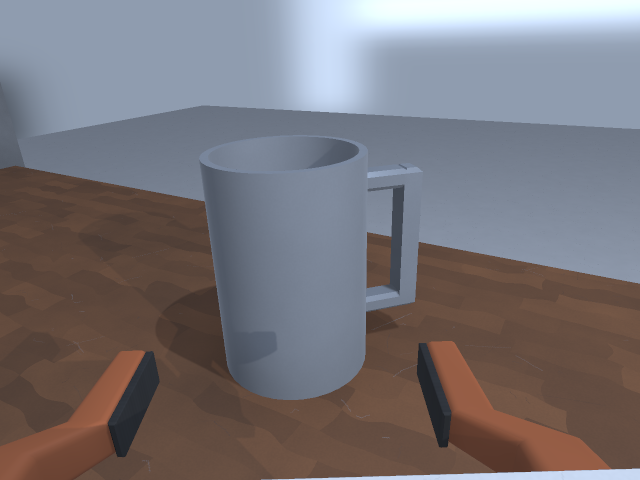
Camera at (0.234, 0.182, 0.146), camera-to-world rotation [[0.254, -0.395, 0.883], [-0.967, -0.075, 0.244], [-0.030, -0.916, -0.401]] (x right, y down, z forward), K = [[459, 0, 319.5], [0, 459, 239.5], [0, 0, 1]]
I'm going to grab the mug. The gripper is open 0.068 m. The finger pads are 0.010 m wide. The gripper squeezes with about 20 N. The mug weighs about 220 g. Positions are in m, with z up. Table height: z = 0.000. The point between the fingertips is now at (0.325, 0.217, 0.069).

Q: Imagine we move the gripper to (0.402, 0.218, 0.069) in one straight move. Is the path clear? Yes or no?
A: No

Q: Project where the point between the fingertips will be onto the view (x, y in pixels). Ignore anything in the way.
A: (344, 242)
